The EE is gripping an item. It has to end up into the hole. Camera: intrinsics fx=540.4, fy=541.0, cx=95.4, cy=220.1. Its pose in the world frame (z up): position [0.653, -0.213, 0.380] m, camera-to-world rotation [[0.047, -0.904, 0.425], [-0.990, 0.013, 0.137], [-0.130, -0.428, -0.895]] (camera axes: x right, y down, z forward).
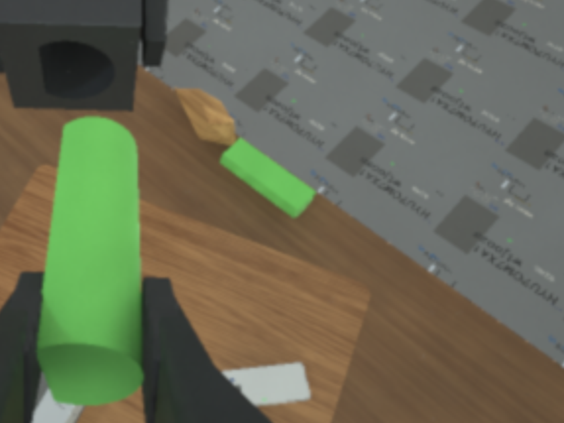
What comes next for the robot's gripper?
Swing the item's rear end 21° away from the camera, pivoting on its leading end. Turn it 7° clockwise, as seen from its rear end. Shift the item 9 mm left and 3 mm away from the camera. Then guide it straight in.
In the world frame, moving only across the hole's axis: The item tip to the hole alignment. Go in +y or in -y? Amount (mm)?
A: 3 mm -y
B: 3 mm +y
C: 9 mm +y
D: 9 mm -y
C
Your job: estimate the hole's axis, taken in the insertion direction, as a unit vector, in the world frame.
[1.00, 0.00, 0.04]
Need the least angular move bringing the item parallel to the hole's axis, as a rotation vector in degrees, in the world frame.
[0, -21, -3]
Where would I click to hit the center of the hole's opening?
(70, 72)
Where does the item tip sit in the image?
(93, 152)
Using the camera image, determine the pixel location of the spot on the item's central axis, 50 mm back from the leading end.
(85, 296)
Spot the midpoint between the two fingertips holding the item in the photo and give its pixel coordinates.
(93, 310)
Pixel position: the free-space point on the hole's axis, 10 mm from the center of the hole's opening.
(68, 99)
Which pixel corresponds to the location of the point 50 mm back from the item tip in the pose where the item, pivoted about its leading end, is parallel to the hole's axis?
(85, 328)
